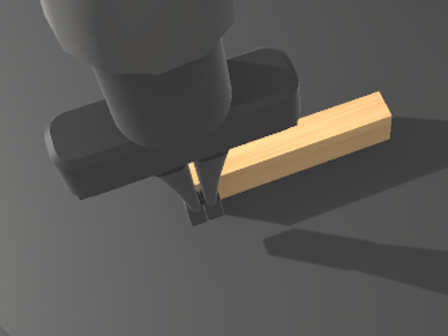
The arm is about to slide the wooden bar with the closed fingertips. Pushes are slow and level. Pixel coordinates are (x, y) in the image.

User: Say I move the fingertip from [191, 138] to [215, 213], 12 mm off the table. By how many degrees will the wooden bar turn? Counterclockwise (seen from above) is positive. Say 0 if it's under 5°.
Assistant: 27

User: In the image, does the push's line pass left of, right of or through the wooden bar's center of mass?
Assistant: Left of it

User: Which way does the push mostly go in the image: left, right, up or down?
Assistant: down
